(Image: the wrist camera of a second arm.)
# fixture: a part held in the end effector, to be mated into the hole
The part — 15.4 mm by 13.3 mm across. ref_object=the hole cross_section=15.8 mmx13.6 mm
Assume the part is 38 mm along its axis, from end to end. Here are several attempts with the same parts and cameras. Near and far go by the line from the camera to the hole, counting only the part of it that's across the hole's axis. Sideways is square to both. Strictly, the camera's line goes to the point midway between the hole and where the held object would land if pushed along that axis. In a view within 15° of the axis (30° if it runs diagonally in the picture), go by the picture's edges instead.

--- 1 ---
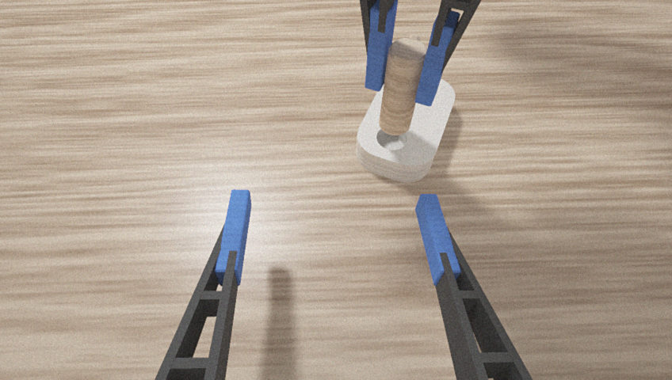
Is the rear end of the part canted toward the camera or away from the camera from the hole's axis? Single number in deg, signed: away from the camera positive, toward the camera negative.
0.0
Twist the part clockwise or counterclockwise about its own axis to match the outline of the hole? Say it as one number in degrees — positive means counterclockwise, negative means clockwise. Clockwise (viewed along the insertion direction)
0.0
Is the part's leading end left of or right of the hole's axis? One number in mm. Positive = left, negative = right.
0
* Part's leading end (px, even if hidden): (394, 124)
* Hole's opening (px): (391, 137)
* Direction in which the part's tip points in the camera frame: [0.01, 0.52, 0.86]

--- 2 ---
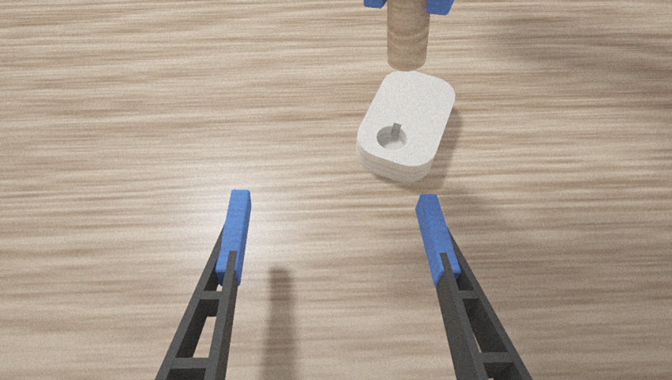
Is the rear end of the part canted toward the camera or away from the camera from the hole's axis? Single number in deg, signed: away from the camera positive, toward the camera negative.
4.2
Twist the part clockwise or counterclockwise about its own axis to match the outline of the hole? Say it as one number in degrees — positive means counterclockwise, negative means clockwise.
0.0
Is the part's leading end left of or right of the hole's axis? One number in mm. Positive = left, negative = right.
0
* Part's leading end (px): (406, 61)
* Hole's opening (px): (391, 137)
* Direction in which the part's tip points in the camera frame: [0.11, 0.59, 0.80]

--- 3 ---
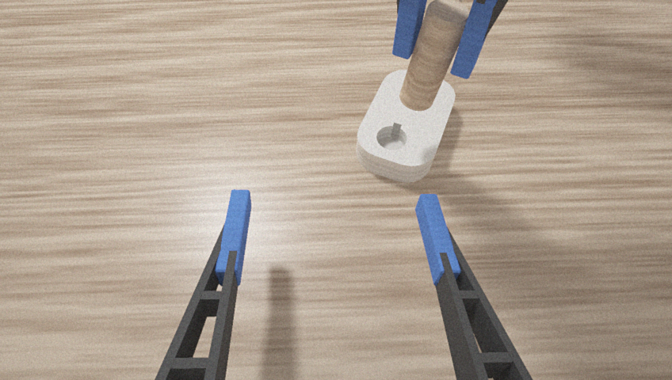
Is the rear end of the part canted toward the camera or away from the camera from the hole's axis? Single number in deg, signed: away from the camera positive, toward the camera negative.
-0.4
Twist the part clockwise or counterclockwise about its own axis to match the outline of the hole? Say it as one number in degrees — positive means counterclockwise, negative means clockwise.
4.6
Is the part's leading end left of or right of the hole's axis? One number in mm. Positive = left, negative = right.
-6
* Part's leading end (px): (415, 99)
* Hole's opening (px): (391, 137)
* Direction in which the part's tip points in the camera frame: [-0.08, 0.49, 0.87]

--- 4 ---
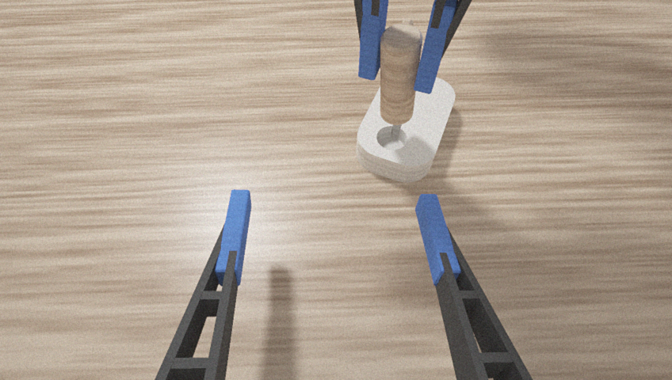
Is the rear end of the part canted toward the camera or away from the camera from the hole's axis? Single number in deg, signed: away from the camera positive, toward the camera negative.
-4.4
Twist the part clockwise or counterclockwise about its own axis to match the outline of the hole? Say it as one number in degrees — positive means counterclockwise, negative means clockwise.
-3.4
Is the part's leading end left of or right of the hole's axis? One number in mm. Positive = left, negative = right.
0
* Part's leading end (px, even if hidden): (396, 113)
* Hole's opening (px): (391, 137)
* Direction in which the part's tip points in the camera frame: [0.10, 0.46, 0.88]

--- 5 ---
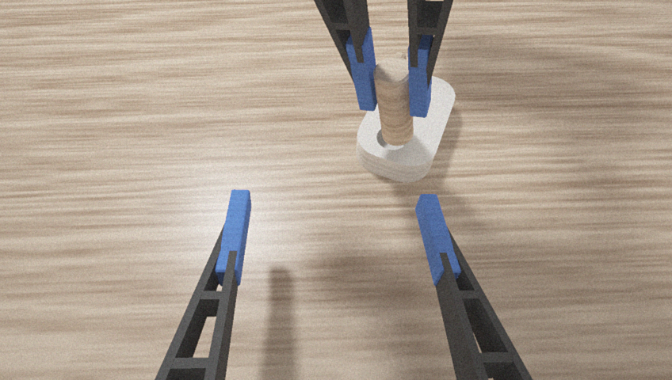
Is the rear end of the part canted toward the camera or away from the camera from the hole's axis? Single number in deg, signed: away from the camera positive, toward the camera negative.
-6.4
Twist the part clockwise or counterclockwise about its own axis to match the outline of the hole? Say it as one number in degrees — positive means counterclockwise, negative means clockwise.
1.7
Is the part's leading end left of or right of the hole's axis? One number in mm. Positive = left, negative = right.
-2
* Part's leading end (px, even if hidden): (397, 134)
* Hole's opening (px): (391, 137)
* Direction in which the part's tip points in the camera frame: [0.19, 0.45, 0.87]

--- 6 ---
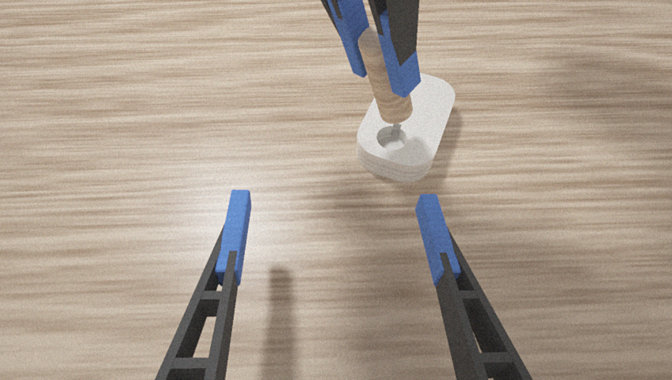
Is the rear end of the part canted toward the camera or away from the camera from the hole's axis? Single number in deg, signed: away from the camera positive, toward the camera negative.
-5.2
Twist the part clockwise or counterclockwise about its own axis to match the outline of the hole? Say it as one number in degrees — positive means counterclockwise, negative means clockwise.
0.3
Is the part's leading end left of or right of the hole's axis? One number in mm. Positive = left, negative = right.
0
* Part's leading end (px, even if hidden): (396, 112)
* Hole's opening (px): (391, 137)
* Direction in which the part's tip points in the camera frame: [0.30, 0.47, 0.83]

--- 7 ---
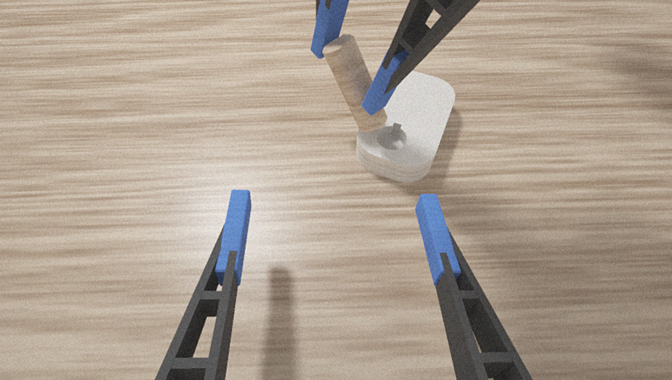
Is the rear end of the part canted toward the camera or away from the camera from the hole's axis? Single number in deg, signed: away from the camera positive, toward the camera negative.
17.0
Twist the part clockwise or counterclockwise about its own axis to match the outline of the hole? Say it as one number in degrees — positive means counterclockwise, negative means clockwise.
-3.2
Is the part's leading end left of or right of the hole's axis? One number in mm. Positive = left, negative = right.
9
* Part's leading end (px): (373, 124)
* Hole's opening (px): (391, 137)
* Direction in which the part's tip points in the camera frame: [0.42, 0.72, 0.55]

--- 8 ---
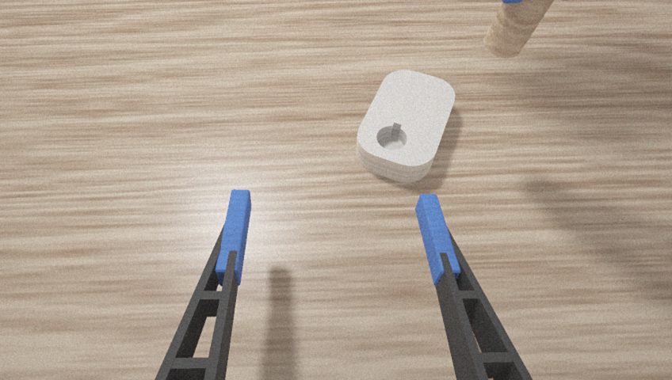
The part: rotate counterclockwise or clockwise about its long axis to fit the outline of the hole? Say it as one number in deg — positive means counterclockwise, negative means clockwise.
-12.3
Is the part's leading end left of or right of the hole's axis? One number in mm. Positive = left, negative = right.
-29
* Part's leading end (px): (500, 46)
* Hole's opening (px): (391, 137)
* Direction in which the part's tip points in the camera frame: [-0.09, 0.48, 0.87]
